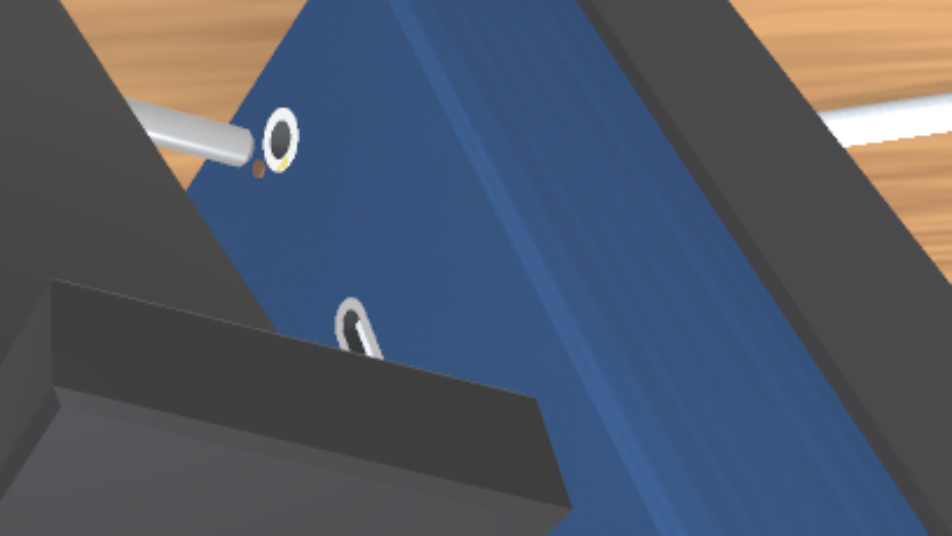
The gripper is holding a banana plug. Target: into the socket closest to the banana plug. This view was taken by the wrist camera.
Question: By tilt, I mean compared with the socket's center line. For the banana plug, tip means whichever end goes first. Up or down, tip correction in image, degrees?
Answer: Up 6°

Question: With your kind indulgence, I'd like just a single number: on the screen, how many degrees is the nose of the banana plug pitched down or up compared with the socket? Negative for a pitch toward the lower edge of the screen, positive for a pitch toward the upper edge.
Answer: -6°

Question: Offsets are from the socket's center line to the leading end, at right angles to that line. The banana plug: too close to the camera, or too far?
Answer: Too close

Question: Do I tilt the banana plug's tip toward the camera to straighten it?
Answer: No.

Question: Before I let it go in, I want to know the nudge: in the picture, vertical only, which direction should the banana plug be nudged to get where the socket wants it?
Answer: Up

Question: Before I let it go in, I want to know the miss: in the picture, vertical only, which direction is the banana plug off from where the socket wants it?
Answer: Down
